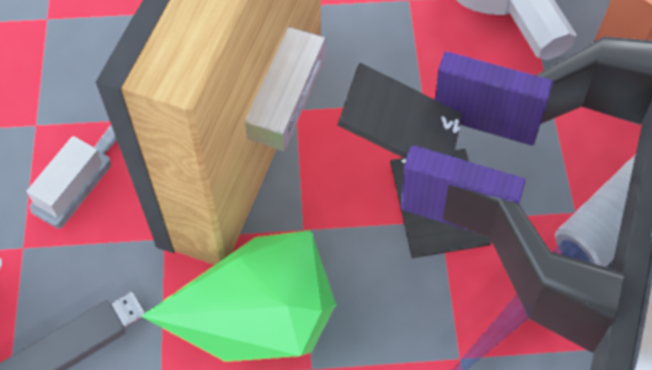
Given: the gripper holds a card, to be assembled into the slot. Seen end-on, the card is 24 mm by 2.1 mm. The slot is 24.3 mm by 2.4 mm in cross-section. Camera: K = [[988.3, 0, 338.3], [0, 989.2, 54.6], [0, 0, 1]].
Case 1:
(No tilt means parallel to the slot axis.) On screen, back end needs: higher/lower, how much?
Higher, 9°
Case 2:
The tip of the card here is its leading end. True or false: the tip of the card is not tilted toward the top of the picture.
False
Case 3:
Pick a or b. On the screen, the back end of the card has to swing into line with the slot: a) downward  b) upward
b
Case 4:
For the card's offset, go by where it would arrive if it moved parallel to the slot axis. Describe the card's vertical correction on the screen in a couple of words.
Move it down
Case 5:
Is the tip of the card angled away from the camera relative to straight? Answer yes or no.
no
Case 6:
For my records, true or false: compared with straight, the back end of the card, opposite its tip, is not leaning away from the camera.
False
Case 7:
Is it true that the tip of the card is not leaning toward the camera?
No
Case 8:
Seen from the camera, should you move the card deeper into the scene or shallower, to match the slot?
Deeper
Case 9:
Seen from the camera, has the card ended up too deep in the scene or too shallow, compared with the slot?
Too shallow
